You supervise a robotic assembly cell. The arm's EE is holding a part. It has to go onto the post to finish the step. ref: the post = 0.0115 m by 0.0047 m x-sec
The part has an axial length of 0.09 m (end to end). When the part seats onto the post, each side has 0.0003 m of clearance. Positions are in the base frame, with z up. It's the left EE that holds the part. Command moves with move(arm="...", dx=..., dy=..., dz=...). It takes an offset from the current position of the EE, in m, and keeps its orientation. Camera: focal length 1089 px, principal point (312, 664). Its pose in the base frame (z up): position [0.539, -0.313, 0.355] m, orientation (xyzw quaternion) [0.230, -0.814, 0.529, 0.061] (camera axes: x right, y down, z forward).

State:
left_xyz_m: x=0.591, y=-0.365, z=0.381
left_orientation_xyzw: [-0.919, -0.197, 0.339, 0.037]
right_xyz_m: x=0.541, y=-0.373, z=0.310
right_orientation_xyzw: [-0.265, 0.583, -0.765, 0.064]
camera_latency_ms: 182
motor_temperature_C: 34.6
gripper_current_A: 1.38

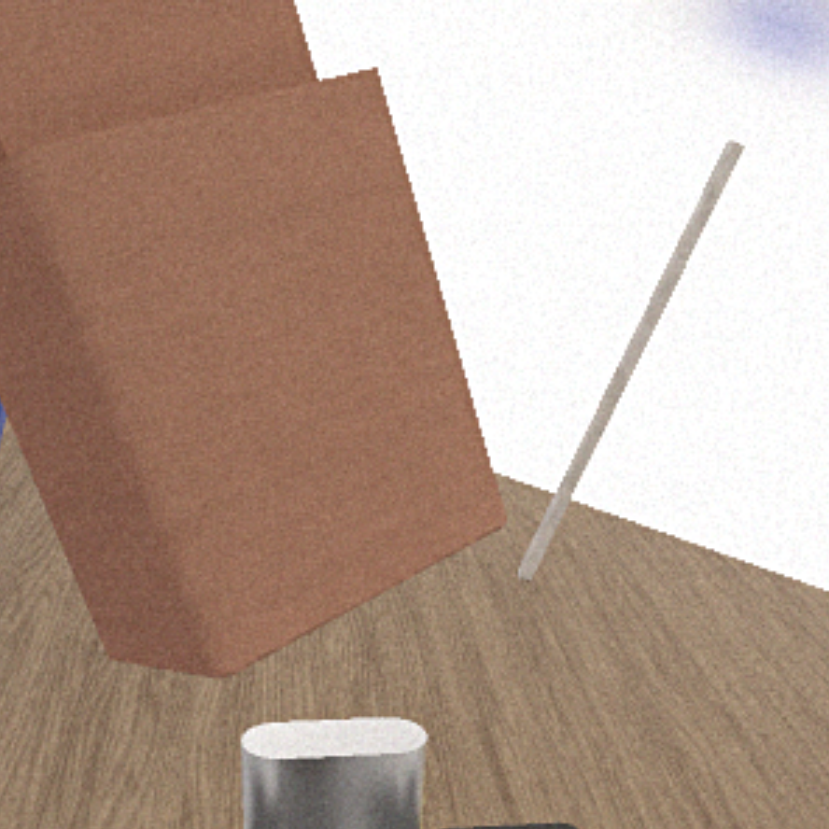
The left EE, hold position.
move(arm="left", dx=0.000, dy=0.000, dz=0.000)
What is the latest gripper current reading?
1.38 A
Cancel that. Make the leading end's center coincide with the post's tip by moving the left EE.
move(arm="left", dx=-0.004, dy=-0.003, dz=-0.009)
